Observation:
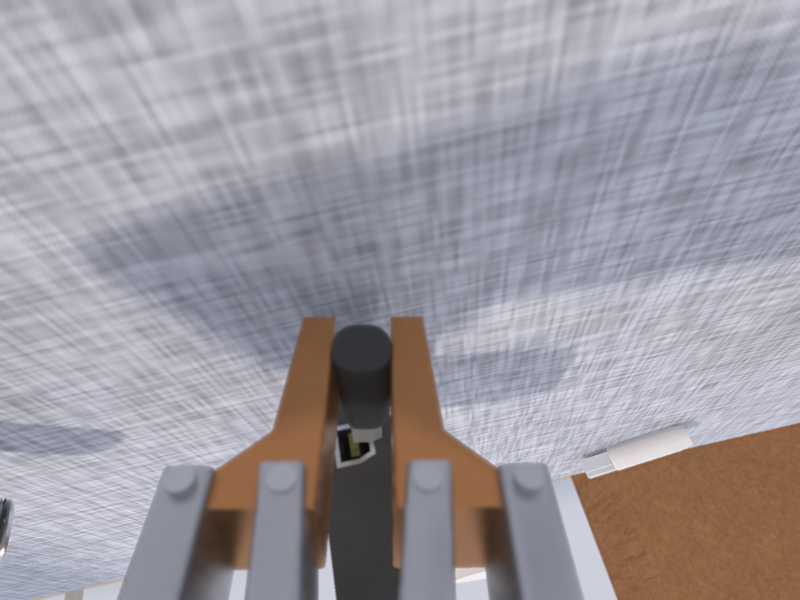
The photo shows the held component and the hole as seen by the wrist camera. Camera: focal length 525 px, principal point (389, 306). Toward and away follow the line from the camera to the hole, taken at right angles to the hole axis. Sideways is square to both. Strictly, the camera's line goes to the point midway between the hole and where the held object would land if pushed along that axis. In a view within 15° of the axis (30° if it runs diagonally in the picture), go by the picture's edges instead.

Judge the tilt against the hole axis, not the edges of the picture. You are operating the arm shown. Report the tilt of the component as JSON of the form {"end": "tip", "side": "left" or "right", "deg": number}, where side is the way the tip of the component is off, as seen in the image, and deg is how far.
{"end": "tip", "side": "left", "deg": 5}
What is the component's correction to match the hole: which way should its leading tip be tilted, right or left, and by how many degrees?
Right, 5 degrees
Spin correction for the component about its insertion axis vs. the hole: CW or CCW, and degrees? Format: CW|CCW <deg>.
CCW 10
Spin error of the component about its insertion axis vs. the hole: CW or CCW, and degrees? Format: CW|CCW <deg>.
CW 10
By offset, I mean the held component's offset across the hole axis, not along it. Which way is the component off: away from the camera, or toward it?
away
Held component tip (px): (367, 427)
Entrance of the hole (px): (353, 443)
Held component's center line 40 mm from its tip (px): (362, 356)
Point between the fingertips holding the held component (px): (364, 351)
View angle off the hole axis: 20 deg
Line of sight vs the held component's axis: 20 deg
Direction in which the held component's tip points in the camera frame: [-0.01, 0.55, 0.84]
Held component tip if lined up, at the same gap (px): (352, 441)
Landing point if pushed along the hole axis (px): (368, 429)
